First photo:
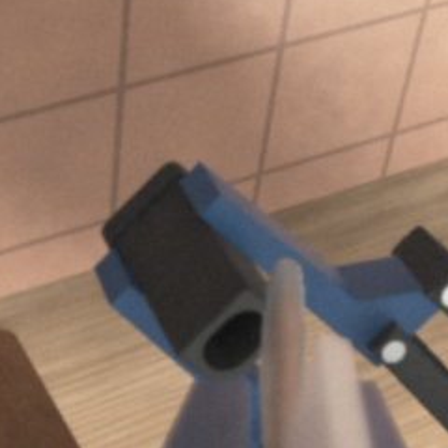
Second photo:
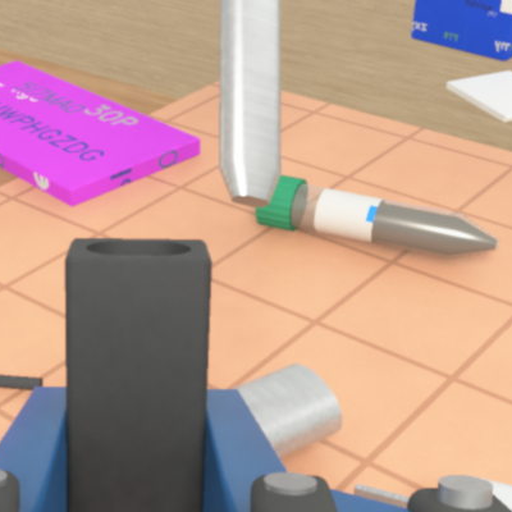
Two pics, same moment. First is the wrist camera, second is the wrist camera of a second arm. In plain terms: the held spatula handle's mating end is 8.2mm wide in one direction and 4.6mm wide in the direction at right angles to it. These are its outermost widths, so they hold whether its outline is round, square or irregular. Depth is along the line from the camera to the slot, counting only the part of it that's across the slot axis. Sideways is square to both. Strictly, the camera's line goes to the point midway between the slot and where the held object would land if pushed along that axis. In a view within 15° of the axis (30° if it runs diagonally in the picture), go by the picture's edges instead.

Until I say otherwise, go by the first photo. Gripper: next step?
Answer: Swing the held spatula handle's back end 7 degrees right and 30 degrees away from the camera, pivoting on its leading end. Twist it 28 degrees clockwise, as seen from its back end. Shift the held spatula handle 11.5 mm left and 9.2 mm away from the camera. Then guide it straight in.
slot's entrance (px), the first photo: x=236, y=341
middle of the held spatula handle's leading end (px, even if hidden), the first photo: x=283, y=280
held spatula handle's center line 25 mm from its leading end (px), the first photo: x=283, y=311
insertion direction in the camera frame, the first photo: [-0.35, -0.54, 0.76]
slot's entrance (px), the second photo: x=138, y=248
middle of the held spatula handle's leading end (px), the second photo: x=250, y=201
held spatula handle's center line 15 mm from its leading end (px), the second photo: x=250, y=88
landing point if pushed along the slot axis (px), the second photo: x=248, y=240
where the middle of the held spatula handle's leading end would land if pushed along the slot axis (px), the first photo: x=272, y=264

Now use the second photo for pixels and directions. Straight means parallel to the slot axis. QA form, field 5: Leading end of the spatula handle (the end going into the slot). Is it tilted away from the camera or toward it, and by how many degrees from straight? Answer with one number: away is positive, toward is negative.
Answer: -31°

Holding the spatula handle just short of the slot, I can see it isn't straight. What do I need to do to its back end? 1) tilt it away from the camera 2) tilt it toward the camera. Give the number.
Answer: 2
